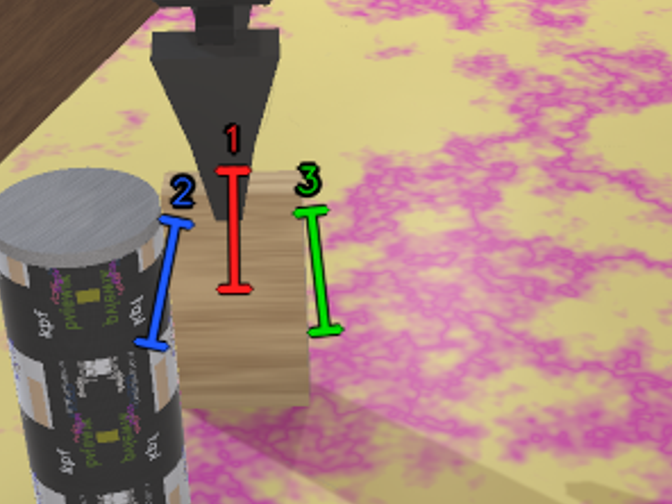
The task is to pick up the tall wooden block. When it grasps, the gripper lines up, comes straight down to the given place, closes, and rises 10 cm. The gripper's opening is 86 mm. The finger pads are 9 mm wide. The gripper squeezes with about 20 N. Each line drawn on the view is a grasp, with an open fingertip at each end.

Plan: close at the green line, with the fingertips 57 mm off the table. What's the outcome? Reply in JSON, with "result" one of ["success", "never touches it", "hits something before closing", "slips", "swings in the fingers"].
{"result": "success"}
